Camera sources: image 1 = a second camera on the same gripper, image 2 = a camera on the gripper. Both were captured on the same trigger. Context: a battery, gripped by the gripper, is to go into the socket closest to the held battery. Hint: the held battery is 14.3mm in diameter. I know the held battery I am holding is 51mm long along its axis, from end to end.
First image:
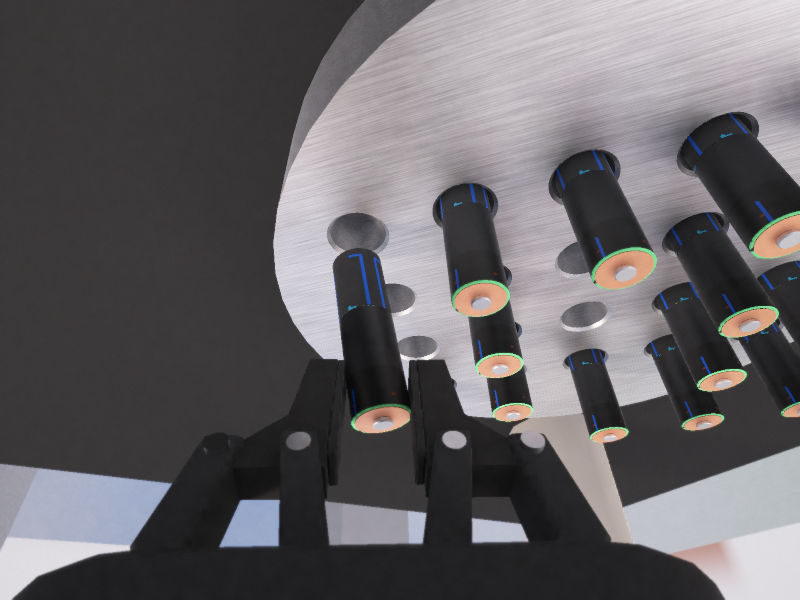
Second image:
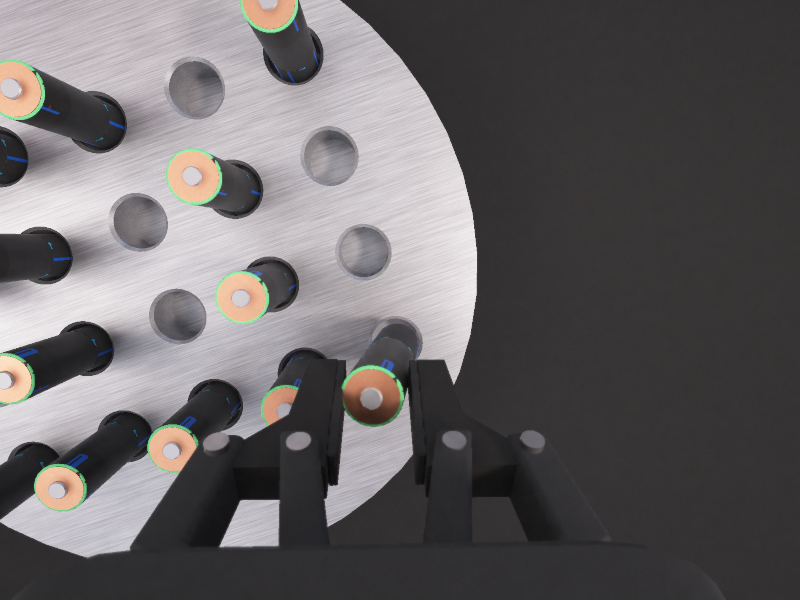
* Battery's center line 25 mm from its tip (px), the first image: (368, 332)
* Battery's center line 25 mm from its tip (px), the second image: (386, 366)
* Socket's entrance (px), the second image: (395, 343)
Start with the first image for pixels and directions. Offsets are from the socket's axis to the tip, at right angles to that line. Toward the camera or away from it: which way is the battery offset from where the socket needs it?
Away
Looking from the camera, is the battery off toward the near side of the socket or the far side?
Far side
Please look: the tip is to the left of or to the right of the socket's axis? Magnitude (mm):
0.1 mm left
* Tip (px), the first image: (356, 264)
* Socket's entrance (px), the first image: (358, 236)
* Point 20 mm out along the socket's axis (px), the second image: (397, 357)
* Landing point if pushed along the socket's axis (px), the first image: (357, 240)
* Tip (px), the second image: (397, 344)
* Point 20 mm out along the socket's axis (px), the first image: (355, 285)
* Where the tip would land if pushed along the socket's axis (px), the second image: (396, 338)
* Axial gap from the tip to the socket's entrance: 10.2 mm
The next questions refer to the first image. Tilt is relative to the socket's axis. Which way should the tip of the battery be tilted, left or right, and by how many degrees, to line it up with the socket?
Right, 9 degrees
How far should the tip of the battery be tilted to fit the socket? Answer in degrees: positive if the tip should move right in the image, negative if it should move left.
+9°
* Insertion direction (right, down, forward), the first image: [-0.02, -0.78, 0.63]
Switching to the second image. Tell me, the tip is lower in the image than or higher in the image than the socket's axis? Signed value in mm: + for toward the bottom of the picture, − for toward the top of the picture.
-1.8
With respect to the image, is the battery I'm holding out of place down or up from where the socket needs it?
up
